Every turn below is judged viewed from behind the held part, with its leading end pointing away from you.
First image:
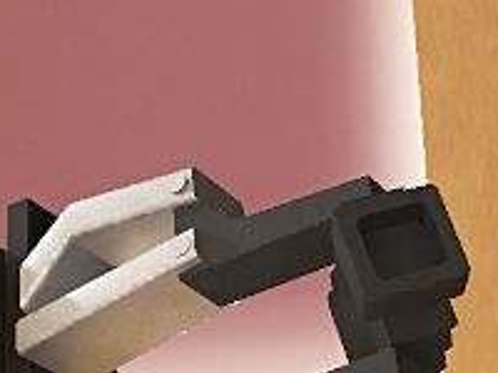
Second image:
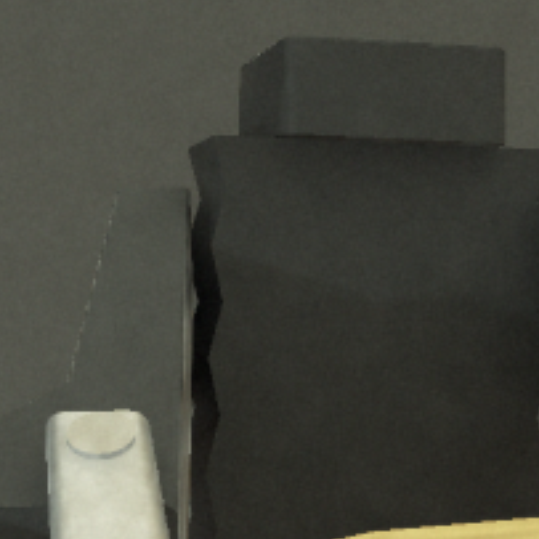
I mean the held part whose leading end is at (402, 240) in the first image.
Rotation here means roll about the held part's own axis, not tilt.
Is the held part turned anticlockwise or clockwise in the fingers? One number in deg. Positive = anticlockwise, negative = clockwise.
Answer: -11
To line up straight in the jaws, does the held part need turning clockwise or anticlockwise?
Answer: anticlockwise
